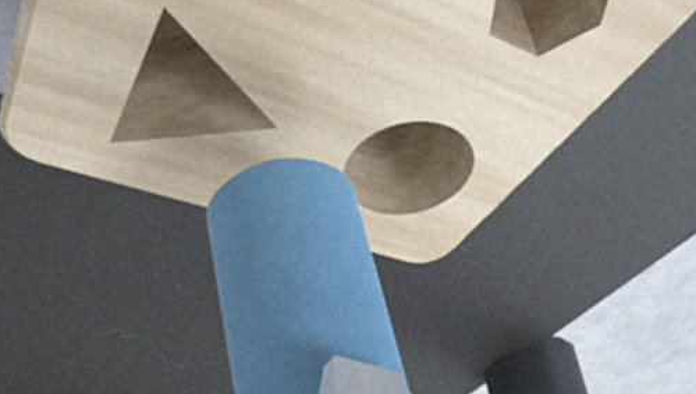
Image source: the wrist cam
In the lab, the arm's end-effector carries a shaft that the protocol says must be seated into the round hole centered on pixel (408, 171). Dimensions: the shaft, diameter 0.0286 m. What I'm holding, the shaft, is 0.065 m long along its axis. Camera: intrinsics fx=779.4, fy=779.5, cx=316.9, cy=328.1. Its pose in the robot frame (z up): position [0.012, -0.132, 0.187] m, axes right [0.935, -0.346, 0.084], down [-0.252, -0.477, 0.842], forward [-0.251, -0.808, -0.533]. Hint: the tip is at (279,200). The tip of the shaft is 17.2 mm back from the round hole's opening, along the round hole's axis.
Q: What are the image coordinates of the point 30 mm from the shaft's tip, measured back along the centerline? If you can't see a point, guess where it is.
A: (309,337)
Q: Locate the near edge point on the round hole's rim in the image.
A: (406,122)
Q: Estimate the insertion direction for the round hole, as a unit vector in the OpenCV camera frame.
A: [-0.08, -0.84, 0.53]
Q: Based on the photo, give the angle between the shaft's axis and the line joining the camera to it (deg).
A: 53°
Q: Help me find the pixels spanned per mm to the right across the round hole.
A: 4.6
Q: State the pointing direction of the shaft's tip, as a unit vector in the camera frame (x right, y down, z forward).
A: [-0.19, -0.87, 0.46]
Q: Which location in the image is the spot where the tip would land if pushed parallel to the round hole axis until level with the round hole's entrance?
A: (274,137)
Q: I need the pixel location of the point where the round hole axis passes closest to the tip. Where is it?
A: (420,232)
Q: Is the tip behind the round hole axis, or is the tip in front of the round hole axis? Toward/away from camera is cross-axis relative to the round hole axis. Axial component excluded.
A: in front
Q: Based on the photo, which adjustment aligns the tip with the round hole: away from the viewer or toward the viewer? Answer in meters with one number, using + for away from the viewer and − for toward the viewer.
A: 0.0160
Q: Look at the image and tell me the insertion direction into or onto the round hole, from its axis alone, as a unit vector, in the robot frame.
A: [0.00, 0.00, -1.00]
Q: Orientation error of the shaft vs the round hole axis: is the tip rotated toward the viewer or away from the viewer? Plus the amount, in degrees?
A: toward, 5°
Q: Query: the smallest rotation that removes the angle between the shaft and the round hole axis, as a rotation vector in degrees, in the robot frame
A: [-6, -4, 0]
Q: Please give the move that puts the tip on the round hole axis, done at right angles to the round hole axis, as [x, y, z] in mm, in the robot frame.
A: [22.7, -21.6, 0.0]
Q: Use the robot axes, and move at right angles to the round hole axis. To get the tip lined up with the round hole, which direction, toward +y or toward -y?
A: -y
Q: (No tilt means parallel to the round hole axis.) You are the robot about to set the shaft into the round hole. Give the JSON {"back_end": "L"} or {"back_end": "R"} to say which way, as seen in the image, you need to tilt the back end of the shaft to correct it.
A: {"back_end": "L"}
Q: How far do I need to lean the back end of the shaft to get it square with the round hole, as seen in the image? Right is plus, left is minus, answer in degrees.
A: -6°
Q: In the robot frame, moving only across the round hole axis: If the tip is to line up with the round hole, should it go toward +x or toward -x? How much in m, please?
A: +x, 0.0227 m
